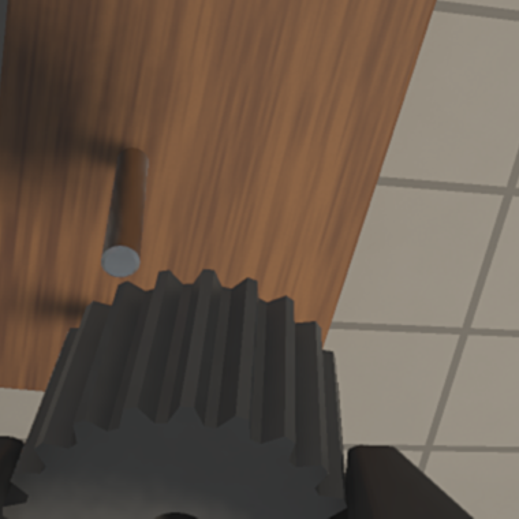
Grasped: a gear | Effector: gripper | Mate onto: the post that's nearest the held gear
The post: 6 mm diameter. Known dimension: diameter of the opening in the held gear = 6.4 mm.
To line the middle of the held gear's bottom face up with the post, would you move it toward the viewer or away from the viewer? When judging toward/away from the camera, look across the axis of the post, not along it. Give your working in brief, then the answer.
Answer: Leading end at [199, 382], post at [120, 264]
Gap along the axis ≈ 28.1 mm
Pushed straight on, it lands at [196, 255]
Its miss has a component of 10.3 px toward the viewer
Scale that way ≈ 5.28 px/mm
Offset = 10.3 / 5.28 = 2.0 mm
Answer: Away
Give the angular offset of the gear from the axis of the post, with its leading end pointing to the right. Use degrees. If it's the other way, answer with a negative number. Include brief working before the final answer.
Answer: Leading end at [199, 382]
10 mm back along its center line: [190, 445]
If it were straight, that would be at [201, 444]
The difference has a component of 10.6 px to the left
At about 8.75 px/mm, that's 10.6 / 8.75 = 1.2 mm
Its tail end leans asin(1.2 / 10) = 7° that way, so its leading end points to the right
Answer: 7
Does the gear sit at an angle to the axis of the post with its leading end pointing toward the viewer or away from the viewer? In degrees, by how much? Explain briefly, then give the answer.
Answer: Leading end at [199, 382]
10 mm back along its center line: [190, 445]
If it were straight, that would be at [201, 444]
The difference has a component of 1.1 px away from the viewer
At about 6.35 px/mm, that's 1.1 / 6.35 = 0.2 mm
Its tail end leans asin(0.2 / 10) = 1° that way, so its leading end points toward the viewer
Answer: Toward, 1°
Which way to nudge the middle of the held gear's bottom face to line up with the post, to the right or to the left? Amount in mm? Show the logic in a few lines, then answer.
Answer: Leading end at [199, 382], post at [120, 264]
Gap along the axis ≈ 28.1 mm
Pushed straight on, it lands at [196, 255]
Its miss has a component of 75.5 px to the right
Scale that way ≈ 6.44 px/mm
Offset = 75.5 / 6.44 = 11.7 mm
Answer: Left, 11.7 mm
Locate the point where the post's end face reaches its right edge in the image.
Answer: [135, 264]
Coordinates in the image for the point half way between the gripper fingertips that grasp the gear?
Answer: [186, 469]
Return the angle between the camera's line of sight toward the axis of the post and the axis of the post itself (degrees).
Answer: 35°
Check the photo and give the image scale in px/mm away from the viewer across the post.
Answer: 5.3
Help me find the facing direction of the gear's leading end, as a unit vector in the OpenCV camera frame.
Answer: [0.00, -0.46, 0.89]
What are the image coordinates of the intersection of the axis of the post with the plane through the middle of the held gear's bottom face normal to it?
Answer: [104, 394]
